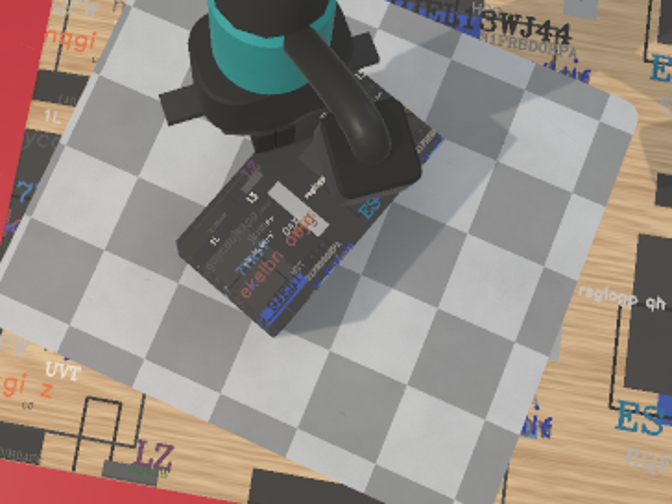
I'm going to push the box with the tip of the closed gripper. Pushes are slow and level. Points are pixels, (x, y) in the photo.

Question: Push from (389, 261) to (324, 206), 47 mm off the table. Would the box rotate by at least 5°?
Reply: No
